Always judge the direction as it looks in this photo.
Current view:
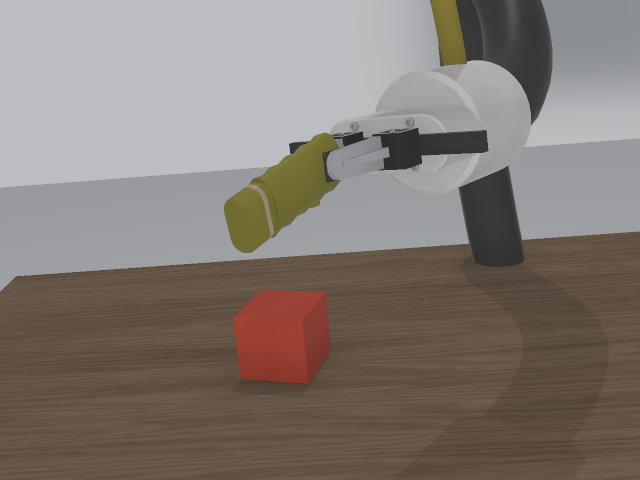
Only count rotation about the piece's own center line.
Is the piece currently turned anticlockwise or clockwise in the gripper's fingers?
clockwise
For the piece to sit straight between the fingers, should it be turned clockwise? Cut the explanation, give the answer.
no
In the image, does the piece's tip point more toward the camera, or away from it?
toward
